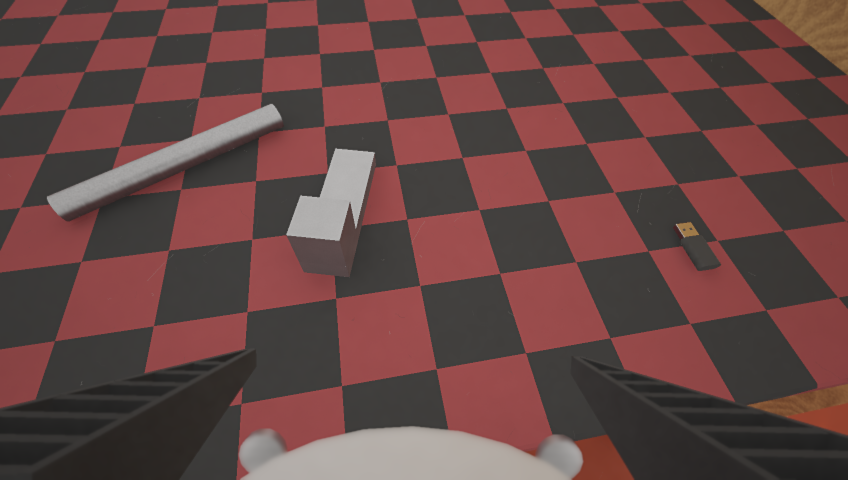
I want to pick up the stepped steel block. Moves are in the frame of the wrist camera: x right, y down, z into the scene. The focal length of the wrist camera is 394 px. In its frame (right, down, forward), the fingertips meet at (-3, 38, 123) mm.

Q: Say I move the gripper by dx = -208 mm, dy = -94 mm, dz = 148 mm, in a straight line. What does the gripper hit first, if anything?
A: Nothing

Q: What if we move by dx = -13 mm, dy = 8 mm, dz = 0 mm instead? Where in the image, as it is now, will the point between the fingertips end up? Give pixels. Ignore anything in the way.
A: (372, 387)

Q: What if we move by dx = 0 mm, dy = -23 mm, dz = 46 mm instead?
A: (417, 274)
